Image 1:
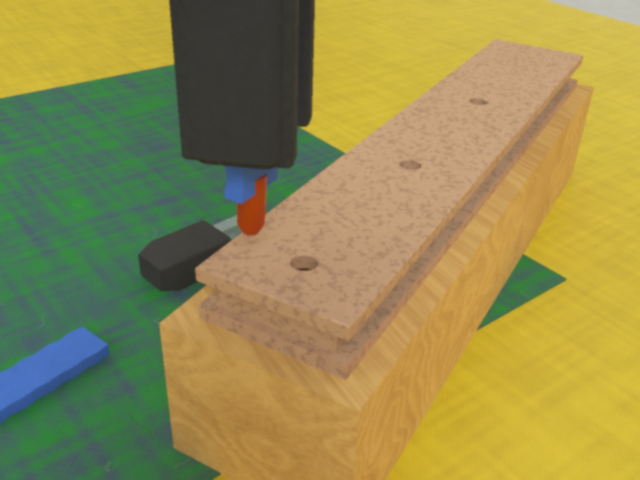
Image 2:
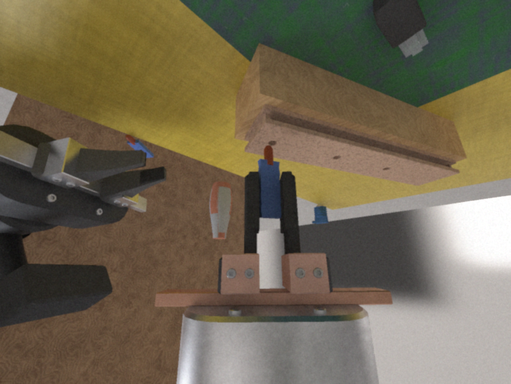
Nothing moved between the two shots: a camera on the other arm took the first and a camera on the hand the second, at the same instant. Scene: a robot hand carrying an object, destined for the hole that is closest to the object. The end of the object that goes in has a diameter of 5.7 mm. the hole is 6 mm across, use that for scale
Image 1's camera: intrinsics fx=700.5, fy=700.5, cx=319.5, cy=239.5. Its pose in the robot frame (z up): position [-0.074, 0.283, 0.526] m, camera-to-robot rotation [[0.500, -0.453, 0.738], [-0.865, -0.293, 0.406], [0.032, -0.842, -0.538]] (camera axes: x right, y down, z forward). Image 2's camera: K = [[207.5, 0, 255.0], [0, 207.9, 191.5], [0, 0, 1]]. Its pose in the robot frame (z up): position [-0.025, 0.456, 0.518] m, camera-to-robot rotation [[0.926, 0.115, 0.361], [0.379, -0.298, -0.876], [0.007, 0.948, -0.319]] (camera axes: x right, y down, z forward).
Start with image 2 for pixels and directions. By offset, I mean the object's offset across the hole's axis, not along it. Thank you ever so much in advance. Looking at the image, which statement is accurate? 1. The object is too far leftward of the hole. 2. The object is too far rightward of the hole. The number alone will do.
1
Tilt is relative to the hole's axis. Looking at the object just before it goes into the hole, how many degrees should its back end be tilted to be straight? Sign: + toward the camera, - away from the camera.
+3°
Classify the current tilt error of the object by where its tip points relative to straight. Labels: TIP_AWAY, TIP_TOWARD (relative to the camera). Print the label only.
TIP_TOWARD
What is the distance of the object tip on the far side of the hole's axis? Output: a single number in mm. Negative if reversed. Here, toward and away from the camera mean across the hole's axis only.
-11.0
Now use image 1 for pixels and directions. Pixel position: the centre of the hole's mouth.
[304, 262]
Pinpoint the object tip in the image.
[250, 231]
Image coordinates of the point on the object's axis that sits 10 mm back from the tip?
[251, 188]
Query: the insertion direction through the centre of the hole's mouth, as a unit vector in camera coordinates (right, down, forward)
[-0.03, 0.84, 0.54]
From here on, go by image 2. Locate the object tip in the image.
[268, 146]
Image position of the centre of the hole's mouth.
[272, 143]
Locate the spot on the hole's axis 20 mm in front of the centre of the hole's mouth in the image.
[273, 169]
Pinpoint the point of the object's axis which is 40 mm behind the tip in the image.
[270, 209]
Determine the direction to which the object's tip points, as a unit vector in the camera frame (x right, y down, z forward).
[-0.01, -0.96, 0.27]
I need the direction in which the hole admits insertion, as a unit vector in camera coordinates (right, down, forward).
[-0.01, -0.95, 0.32]
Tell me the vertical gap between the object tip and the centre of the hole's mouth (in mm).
9.0 mm
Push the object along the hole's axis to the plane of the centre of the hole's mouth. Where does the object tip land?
[267, 134]
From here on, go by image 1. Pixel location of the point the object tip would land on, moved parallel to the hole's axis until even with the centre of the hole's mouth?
[251, 266]
